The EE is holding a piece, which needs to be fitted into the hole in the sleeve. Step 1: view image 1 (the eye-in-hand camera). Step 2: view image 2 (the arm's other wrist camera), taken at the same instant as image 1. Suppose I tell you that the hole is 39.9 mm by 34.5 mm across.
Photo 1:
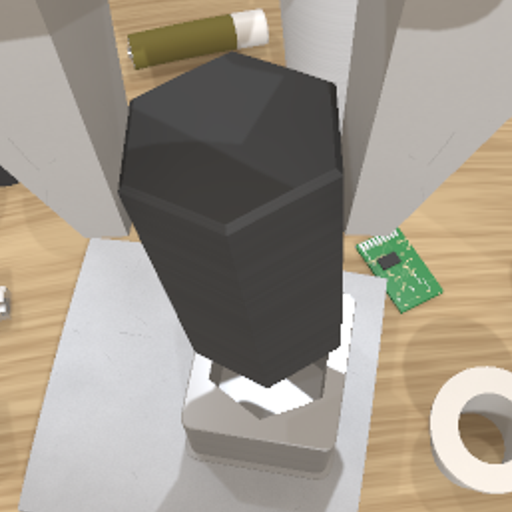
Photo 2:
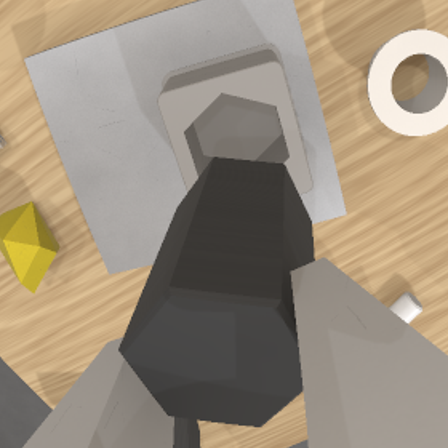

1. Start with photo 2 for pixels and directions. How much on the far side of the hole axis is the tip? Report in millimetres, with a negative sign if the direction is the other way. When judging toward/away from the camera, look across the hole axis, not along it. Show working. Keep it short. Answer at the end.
Photo 2: tip at (244, 213), hole at (237, 144)
Photo 1: tip at (267, 312), hole at (270, 357)
Let g be the gap along the axis, d the offset away from photo 2's camera, and s the offset to the right in photo 2
s ≈ 1.4 mm
In photo 2 it looks 20.0 mm out along the axis: 0.31 g + 0.95 d - 0.01 s = 20.0
In photo 1 it looks 10.6 mm out along the axis: 0.38 g - 0.87 d - 0.33 s = 10.6
Solving: g = 44.3 mm, d = 6.6 mm
Answer: 6.6

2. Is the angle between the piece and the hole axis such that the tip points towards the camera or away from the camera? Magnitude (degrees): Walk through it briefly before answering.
If it were straight, the piece would be seen about 25° from end-on
It's seen about 27° from end-on
Its tail end leans 27 - 25 = 2° away from the camera, so its tip points towards the camera
Answer: 2° towards

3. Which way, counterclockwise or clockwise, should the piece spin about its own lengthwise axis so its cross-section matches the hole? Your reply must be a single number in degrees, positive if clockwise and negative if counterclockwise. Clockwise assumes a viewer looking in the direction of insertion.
10

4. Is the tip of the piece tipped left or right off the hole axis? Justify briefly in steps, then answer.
Tip at (244, 213)
50 mm back along its center line: (226, 319)
If it were straight, that would be at (249, 313)
The difference has a component of 23.2 px left
At about 4.76 px/mm, that's 23.2 / 4.76 = 4.9 mm
Its tail end leans asin(4.9 / 50) = 6° that way, so its tip points right
Answer: right
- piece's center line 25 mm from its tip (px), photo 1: (256, 259)
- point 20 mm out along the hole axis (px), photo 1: (271, 330)
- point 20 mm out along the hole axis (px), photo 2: (237, 163)
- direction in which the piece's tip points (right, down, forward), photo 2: [0.11, -0.34, 0.93]
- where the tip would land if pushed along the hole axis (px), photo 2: (241, 161)
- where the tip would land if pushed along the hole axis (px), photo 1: (266, 378)

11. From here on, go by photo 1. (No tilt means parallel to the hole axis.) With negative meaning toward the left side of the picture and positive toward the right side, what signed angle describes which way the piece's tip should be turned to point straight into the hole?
-6°

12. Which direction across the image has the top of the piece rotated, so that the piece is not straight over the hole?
Left
